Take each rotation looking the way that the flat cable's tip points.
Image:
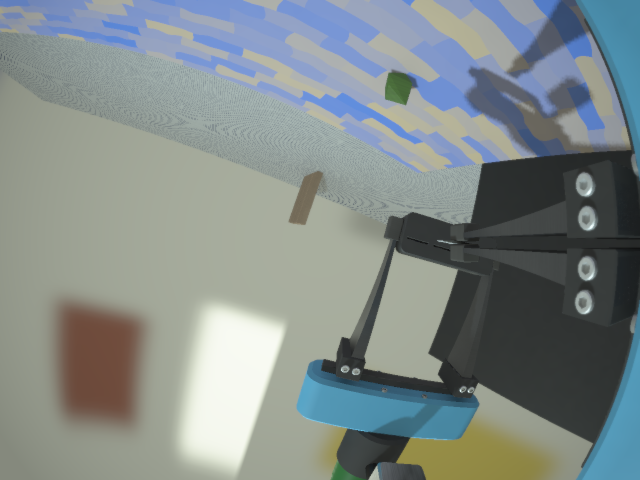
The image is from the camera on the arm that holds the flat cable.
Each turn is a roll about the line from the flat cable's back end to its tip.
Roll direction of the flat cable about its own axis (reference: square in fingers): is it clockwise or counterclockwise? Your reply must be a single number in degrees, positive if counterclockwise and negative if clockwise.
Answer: -10
